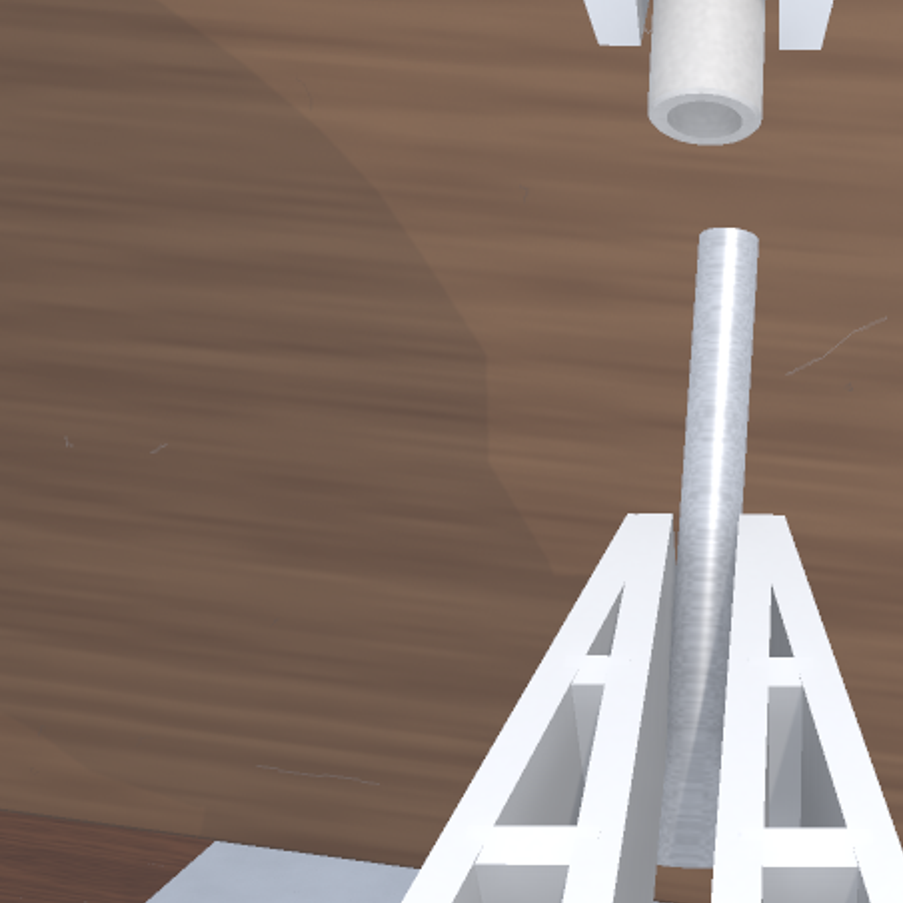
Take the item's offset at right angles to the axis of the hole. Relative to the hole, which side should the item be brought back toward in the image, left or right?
Left

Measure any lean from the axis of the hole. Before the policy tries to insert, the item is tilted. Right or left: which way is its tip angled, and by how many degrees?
Right, 2 degrees

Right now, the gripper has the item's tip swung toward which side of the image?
Right

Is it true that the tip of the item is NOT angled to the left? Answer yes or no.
yes

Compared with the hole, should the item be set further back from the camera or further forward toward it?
Further forward

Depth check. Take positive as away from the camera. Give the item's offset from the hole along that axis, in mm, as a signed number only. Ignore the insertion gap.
+1.7

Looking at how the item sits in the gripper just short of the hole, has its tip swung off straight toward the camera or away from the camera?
Its tip has swung 2° toward the camera.

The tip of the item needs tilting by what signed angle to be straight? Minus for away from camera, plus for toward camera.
-2°
